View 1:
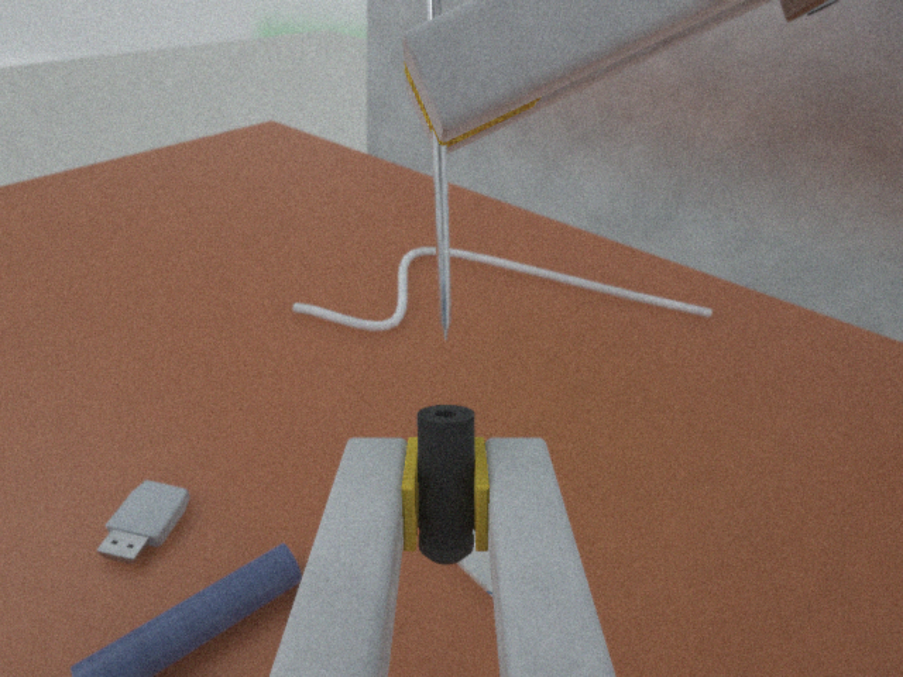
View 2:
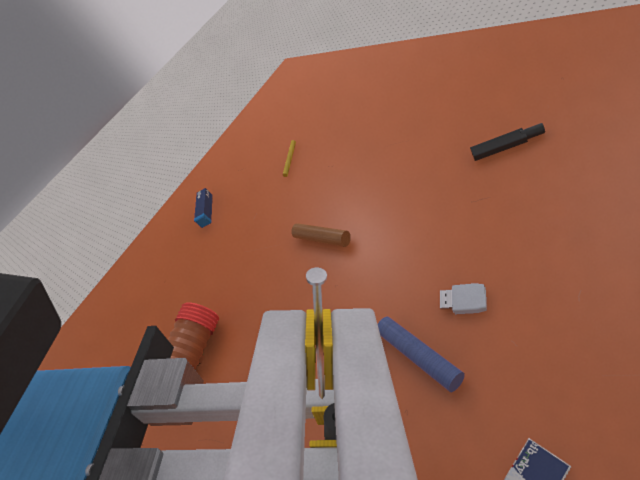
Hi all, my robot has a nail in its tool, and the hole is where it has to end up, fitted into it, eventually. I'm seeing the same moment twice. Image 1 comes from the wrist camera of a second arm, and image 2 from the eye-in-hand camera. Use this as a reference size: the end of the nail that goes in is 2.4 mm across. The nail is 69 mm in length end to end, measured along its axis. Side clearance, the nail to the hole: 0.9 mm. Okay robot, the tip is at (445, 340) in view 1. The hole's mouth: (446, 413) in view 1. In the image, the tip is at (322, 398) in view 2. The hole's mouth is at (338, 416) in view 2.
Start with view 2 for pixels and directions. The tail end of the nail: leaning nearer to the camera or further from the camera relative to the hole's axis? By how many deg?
2° further
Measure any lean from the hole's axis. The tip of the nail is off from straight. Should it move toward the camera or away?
away
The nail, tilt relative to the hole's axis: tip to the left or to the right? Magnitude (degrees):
0°
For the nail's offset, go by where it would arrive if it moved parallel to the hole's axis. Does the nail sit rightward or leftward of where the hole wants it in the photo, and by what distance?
Leftward, 6.1 mm
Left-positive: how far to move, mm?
-6.1 mm
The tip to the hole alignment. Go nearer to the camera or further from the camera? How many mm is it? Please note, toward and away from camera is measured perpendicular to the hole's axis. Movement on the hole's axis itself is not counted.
0.1 mm nearer
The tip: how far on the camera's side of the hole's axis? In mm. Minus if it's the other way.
-0.1
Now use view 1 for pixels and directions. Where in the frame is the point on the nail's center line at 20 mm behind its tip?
(442, 229)
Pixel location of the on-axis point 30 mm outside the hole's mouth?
(445, 261)
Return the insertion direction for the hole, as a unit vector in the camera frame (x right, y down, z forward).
[0.00, 0.98, 0.19]
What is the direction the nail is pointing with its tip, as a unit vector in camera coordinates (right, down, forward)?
[0.03, 0.98, 0.20]
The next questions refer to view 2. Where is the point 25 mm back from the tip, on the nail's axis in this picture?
(320, 363)
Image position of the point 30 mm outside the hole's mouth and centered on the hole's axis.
(339, 381)
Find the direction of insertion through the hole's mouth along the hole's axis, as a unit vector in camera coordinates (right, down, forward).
[0.02, 0.71, 0.71]
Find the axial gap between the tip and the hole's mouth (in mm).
16.0
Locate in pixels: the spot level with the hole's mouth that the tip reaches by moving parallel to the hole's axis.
(322, 416)
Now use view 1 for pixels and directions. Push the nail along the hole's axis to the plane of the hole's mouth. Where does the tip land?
(446, 423)
